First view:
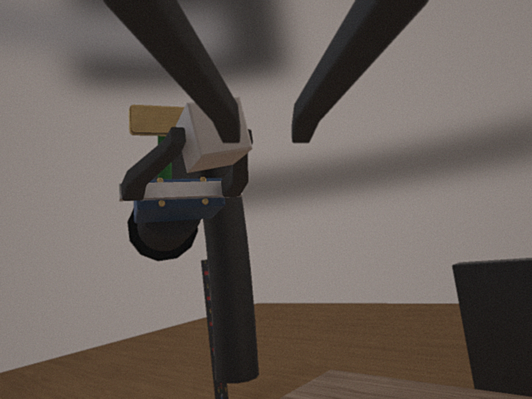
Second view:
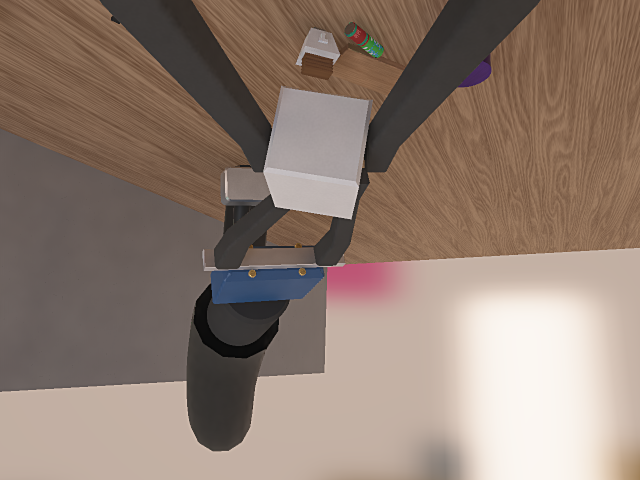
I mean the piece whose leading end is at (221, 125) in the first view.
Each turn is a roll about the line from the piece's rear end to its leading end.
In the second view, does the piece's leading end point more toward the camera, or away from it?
away
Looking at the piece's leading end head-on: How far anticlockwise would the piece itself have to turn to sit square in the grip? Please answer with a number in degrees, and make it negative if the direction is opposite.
-10
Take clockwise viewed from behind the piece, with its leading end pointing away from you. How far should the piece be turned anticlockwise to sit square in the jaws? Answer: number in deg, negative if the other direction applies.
10
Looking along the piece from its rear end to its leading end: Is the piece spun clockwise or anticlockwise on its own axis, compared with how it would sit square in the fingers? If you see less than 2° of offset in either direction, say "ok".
clockwise
